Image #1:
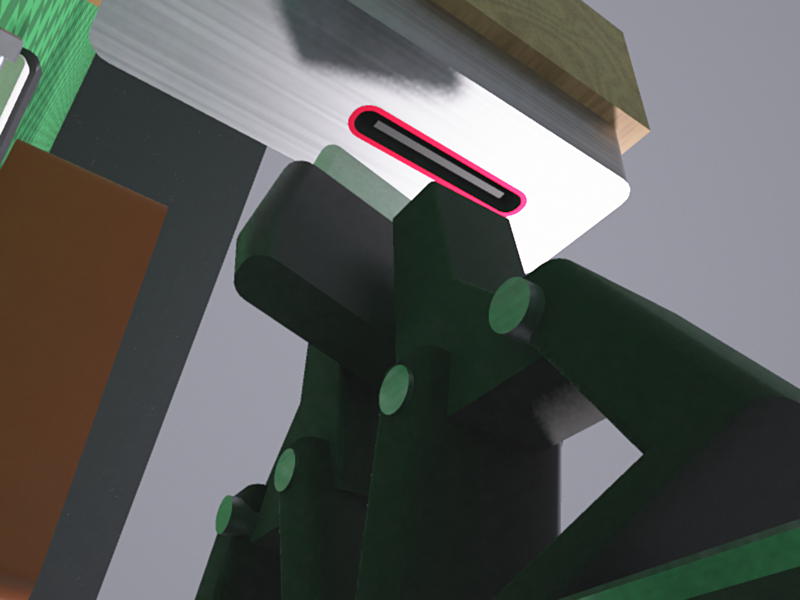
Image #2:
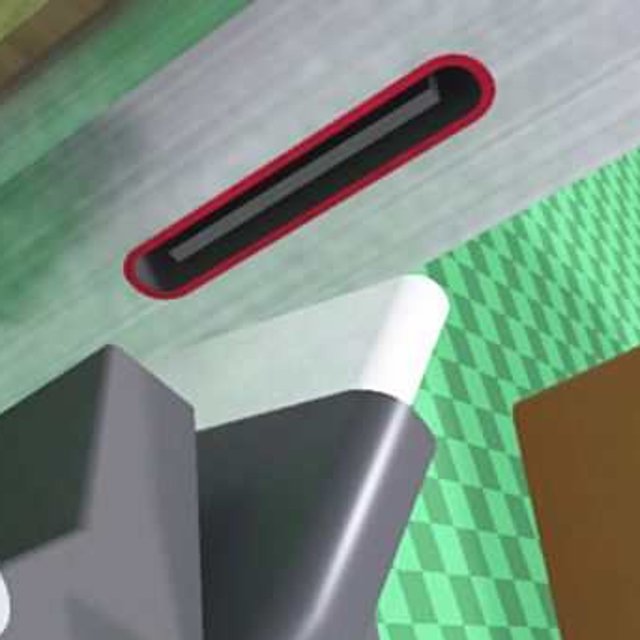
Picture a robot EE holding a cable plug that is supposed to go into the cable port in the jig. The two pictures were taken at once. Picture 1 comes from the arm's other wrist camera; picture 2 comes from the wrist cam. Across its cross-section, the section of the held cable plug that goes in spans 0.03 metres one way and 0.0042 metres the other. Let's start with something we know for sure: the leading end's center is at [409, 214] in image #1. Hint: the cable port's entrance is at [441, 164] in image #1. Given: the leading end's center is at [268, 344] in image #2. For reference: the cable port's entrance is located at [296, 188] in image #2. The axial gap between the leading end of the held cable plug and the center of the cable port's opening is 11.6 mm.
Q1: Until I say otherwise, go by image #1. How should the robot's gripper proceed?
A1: Swing the cable plug's tail end 5° to the right and 20° away from the viewer, pivoting on its leading end. Move the cable plug 4.7 mm to the right and 1.0 mm away from the viewer. Then slide it straight in.
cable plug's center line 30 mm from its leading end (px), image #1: [376, 332]
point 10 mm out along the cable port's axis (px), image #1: [442, 211]
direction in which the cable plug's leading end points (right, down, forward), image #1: [0.13, -0.52, 0.85]
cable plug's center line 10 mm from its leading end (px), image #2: [218, 445]
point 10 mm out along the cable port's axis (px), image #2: [299, 284]
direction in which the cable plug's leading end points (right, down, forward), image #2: [0.37, -0.77, 0.52]
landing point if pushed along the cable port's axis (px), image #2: [266, 232]
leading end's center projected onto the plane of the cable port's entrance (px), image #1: [410, 159]
